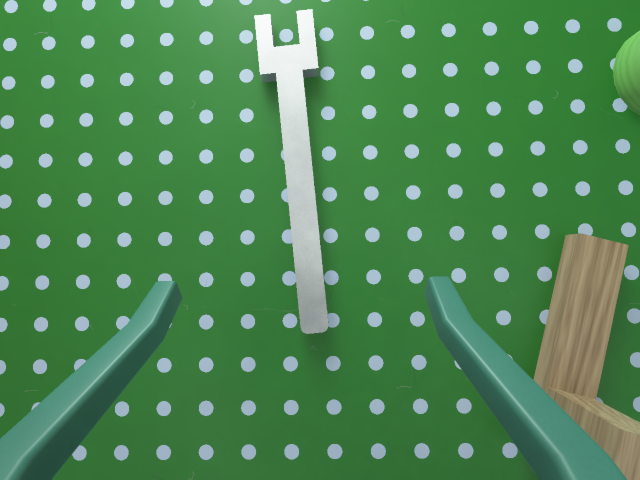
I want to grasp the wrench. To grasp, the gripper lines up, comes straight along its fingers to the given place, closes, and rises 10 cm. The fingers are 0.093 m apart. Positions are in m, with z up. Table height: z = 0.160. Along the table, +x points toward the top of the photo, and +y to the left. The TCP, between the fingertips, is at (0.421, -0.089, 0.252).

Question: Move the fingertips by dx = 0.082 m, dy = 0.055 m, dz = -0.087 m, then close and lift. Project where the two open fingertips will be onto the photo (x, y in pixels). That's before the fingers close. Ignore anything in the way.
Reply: (155, 151) and (298, 148)

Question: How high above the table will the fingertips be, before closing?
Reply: 0.005 m

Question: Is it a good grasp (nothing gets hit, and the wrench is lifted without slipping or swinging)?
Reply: No

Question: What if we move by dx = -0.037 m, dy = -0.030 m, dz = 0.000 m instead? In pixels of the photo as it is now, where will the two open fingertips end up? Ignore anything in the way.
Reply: (258, 390) and (511, 388)
